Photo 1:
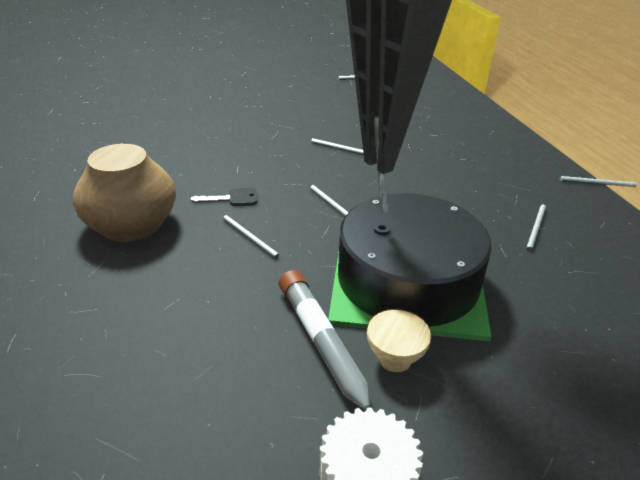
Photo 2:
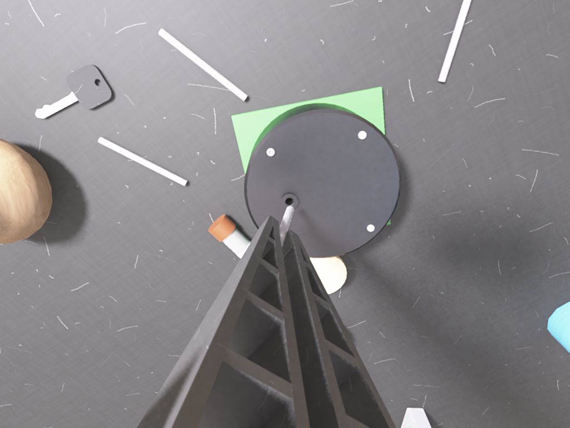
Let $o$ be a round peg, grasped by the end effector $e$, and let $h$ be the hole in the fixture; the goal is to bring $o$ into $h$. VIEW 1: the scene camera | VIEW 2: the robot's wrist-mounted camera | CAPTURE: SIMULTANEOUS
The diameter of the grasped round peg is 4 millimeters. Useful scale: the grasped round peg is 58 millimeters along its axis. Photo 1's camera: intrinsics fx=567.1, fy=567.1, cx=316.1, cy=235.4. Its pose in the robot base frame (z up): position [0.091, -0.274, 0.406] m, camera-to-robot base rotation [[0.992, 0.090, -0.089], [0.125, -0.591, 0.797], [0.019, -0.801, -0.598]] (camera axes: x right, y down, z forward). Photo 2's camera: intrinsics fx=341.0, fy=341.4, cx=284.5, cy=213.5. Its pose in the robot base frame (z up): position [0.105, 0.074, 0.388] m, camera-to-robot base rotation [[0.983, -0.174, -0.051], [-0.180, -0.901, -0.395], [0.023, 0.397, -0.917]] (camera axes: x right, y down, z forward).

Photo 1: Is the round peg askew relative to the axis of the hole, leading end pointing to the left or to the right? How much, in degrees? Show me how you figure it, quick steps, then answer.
Leading end at (384, 211)
50 mm back along its center line: (378, 130)
If it were straight, that would be at (392, 133)
The difference has a component of 14.5 px to the left
At about 1.88 px/mm, that's 14.5 / 1.88 = 7.7 mm
Its back end leans asin(7.7 / 50) = 9° that way, so its leading end points to the right
Final answer: Right, 9°
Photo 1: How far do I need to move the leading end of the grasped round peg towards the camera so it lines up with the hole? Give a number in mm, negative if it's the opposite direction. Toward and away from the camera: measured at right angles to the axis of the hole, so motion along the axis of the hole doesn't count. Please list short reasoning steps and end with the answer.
Photo 1: leading end at (384, 211), hole at (382, 227)
Photo 2: leading end at (290, 209), hole at (289, 201)
Let g be the gap along the axis, d the offset away from photo 1's camera, and s the offset to the right in photo 1
s ≈ 0.1 mm
In photo 1 it looks 9.5 mm out along the axis: 0.81 g + 0.58 d = 9.5
In photo 2 it looks 4.1 mm out along the axis: 0.37 g - 0.93 d - 0.05 s = 4.1
Solving: g = 11.6 mm, d = 0.2 mm
Final answer: 0.2
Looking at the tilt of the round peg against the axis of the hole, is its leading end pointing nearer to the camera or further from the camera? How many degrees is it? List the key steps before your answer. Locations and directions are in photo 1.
If it were straight, the round peg would be seen about 56° from end-on
It's seen about 60° from end-on
Its back end leans 60 - 56 = 4° further from the camera, so its leading end points nearer to the camera
Final answer: Nearer, 4°
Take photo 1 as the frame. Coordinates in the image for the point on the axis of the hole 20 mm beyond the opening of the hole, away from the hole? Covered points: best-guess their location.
(385, 199)
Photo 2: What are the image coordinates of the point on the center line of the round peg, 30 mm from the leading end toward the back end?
(282, 232)
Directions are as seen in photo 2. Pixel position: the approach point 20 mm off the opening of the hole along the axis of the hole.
(290, 216)
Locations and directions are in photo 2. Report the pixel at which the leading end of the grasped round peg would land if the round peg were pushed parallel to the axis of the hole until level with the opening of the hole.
(289, 201)
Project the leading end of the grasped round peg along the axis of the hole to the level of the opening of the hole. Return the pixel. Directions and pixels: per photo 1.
(382, 227)
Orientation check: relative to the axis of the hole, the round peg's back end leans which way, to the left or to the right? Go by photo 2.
Left
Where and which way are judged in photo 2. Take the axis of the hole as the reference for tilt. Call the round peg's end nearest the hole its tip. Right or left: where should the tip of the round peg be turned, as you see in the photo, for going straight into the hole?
left
